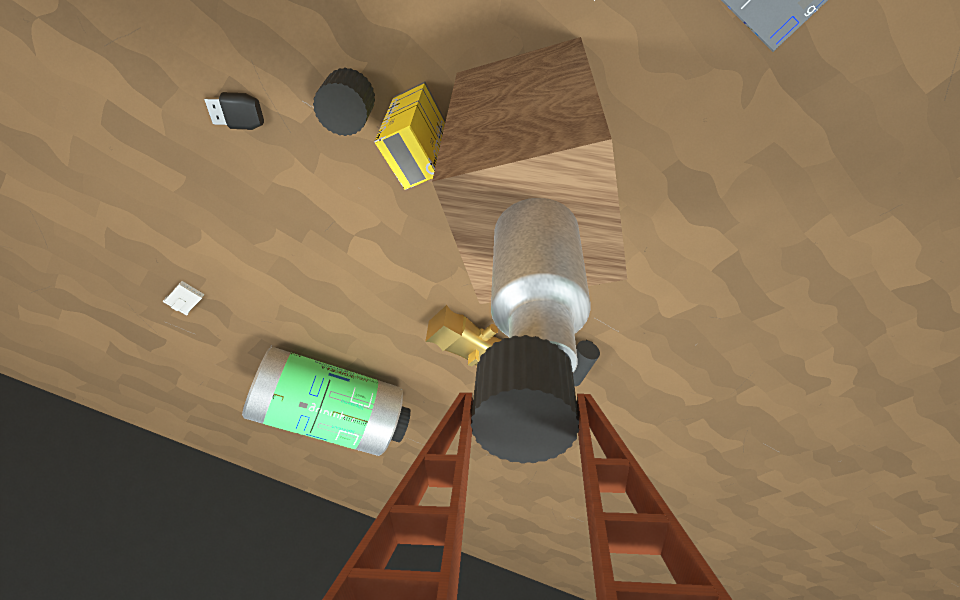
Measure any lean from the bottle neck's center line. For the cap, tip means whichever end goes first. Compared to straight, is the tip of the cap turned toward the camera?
No
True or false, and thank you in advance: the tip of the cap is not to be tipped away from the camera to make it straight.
True
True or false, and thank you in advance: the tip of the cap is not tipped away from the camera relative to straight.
False
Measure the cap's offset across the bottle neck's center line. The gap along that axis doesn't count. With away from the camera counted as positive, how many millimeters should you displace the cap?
1.4 mm
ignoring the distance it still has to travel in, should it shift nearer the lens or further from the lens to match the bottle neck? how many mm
further from the lens, 1.4 mm
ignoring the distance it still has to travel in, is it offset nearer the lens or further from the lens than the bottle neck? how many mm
nearer the lens, 1.4 mm
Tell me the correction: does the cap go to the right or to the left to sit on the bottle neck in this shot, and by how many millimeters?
To the right, 5.6 millimeters
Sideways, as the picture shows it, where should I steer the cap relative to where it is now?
Further right
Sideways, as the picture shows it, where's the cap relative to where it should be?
Too far left
